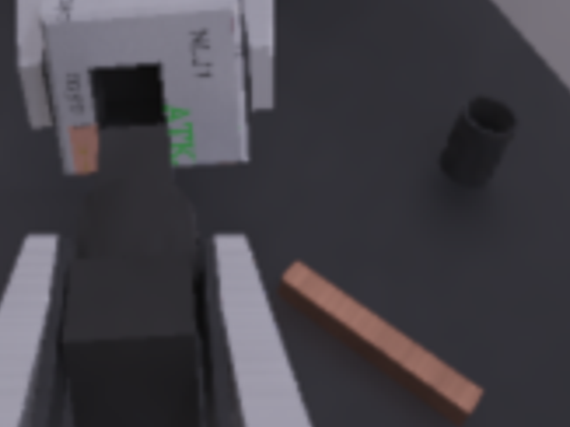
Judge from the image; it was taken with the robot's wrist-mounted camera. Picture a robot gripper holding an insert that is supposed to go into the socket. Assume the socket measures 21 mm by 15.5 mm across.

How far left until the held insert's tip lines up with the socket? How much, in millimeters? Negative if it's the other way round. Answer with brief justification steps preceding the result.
Tip at [138, 159], socket at [129, 107]
Gap along the axis ≈ 18.1 mm
Pushed straight in, it lands at [139, 110]
Its miss has a component of 9.6 px right
Scale that way ≈ 4.69 px/mm
Offset = 9.6 / 4.69 = 2.0 mm
Answer: 2.0
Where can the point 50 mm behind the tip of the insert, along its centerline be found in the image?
[135, 358]
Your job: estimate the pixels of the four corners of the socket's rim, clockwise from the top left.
[87, 67], [161, 61], [169, 145], [99, 151]
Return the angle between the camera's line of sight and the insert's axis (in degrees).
35°
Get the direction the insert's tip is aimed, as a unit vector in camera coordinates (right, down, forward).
[-0.04, -0.43, 0.90]
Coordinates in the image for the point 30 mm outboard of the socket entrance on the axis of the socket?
[126, 194]
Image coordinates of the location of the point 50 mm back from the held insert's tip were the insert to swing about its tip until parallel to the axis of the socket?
[133, 359]
